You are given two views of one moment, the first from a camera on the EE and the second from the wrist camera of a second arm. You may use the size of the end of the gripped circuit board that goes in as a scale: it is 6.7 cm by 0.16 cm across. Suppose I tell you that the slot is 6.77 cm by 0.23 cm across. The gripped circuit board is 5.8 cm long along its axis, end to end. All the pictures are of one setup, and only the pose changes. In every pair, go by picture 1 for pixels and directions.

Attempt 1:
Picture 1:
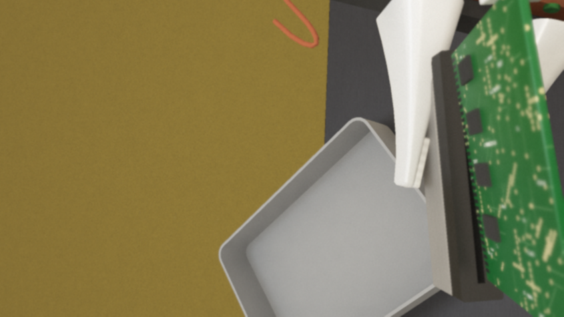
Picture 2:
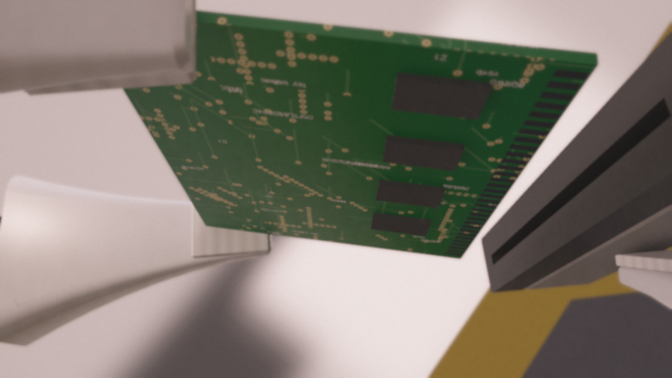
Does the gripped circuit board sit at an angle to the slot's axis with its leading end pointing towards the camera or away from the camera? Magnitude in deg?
13° away

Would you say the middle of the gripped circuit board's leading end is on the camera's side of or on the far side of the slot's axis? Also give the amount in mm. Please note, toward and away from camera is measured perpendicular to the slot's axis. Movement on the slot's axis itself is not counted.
3 mm to the camera's side

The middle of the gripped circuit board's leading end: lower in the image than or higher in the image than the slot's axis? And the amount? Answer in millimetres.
2 mm higher
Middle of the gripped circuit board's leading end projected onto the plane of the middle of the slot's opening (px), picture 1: (460, 166)

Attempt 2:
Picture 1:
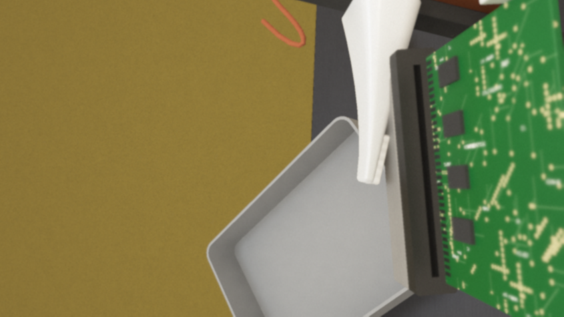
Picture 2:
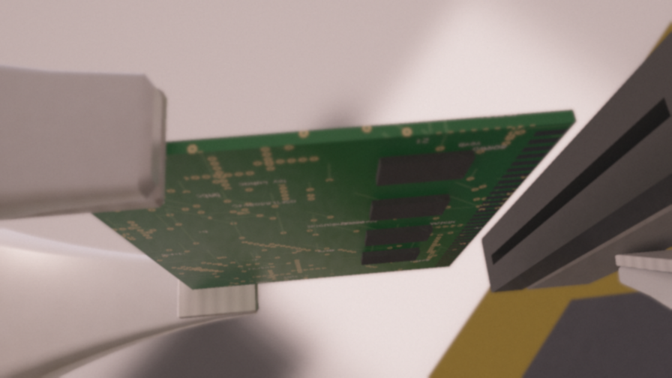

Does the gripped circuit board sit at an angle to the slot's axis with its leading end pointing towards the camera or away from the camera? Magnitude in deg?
0°

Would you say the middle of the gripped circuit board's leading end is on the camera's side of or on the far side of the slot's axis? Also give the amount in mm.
0 mm

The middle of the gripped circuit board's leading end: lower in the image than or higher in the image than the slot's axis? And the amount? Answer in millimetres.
0 mm
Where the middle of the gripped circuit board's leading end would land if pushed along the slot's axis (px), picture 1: (426, 169)

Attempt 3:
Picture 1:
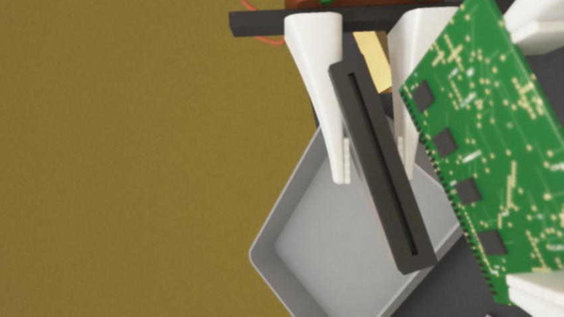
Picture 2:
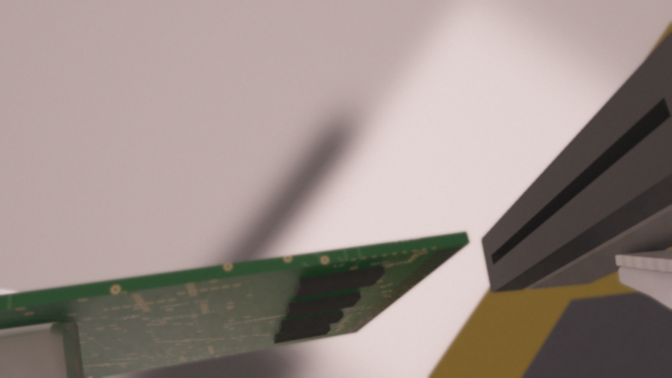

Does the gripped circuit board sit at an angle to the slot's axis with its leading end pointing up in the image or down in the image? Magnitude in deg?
11° down

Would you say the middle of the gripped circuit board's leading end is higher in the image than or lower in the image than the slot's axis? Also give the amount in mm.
8 mm lower

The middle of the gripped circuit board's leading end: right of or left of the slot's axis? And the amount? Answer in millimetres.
13 mm right
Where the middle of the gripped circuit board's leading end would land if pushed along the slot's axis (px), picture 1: (421, 186)
